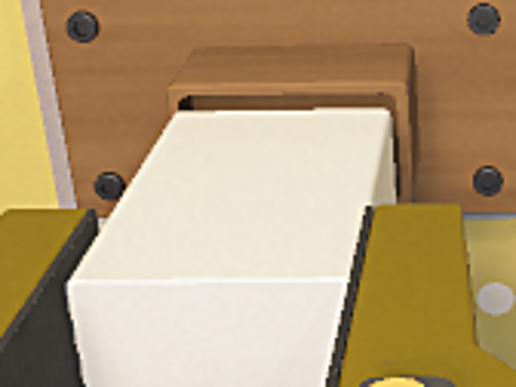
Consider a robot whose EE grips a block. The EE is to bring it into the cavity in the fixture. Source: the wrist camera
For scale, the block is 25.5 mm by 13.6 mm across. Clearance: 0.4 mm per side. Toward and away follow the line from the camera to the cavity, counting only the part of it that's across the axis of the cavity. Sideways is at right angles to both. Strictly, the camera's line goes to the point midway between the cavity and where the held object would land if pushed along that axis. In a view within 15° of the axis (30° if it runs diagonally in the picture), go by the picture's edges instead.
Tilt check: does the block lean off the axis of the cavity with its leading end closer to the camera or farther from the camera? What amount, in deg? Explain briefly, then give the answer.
If it were straight, the block would be seen about 29° from end-on
It's seen about 29° from end-on
Its rear end leans 29 - 29 = 0°
So: 0 deg

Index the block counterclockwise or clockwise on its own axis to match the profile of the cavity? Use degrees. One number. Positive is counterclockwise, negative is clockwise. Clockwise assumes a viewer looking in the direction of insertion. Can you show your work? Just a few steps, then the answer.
Across its leading end, its midline runs from [179, 163] to [394, 160]
Matched to the cavity, that would run from [179, 163] to [394, 160]
So it's rolled about 0°
So: 0

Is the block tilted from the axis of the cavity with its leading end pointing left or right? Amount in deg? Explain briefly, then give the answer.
Leading end at [286, 161]
30 mm back along its center line: [231, 305]
If it were straight, that would be at [231, 305]
The difference has a component of 0.0 px right
At about 10.7 px/mm, that's 0.0 / 10.7 = 0.0 mm
Its rear end leans asin(0.0 / 30) = 0° that way
So: 0 deg

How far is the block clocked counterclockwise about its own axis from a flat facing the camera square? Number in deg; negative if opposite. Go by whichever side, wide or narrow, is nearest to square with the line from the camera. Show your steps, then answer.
Across its leading end, its midline runs from [179, 163] to [394, 160]
Square to the camera, that would run from [183, 123] to [387, 198]
So it's rolled about 24° counterclockwise
So: +24

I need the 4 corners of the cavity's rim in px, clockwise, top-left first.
[176, 96], [395, 92], [402, 199], [190, 202]

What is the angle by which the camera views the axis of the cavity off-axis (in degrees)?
28 deg

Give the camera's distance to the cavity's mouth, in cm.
14.0 cm

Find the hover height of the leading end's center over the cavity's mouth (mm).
3.2 mm

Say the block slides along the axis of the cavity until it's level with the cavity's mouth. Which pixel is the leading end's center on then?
[291, 149]

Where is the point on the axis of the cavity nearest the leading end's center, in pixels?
[286, 160]
